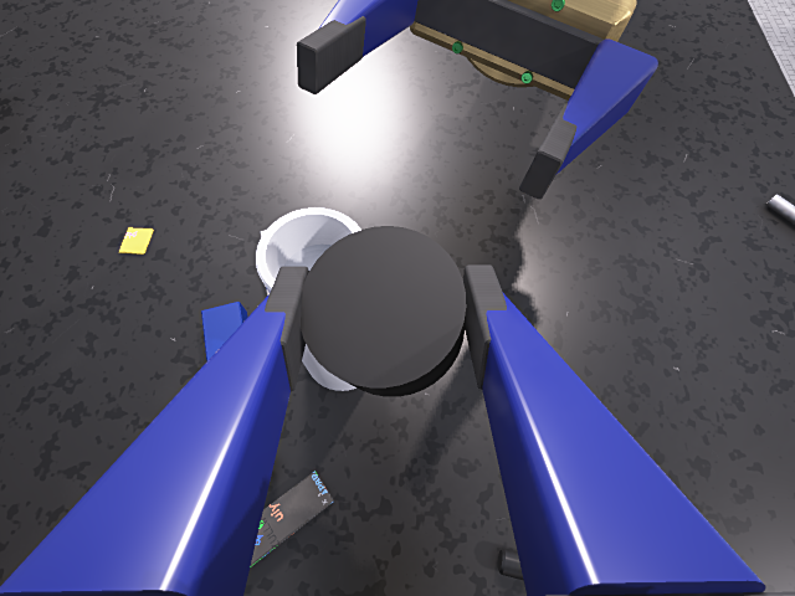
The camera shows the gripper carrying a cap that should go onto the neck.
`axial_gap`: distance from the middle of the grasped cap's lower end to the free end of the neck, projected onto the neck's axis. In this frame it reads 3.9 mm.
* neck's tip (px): (311, 251)

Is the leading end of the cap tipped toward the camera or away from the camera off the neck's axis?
away

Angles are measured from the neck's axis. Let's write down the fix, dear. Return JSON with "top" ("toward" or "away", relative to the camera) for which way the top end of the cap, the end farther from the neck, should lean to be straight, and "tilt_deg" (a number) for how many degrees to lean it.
{"top": "away", "tilt_deg": 5}
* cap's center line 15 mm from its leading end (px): (384, 309)

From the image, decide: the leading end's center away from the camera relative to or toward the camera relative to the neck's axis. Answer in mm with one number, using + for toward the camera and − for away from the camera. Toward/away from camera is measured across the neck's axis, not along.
32

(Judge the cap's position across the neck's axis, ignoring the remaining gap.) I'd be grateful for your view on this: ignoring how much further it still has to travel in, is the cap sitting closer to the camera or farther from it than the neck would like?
closer
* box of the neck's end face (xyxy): [257, 208, 365, 299]
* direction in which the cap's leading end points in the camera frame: [0.13, 0.31, 0.94]

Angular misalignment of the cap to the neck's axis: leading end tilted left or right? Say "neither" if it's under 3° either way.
right
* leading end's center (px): (393, 324)
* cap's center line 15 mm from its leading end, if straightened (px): (393, 302)

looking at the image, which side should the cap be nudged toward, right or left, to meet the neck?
left

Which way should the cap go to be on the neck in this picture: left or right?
left
